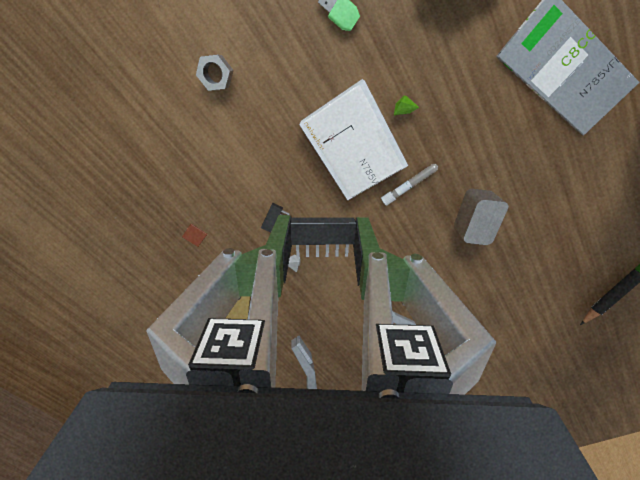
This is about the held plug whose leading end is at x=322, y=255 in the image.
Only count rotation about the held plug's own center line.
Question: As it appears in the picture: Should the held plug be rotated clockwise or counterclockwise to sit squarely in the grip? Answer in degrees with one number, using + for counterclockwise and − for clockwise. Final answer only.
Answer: -4

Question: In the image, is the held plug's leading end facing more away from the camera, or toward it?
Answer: away
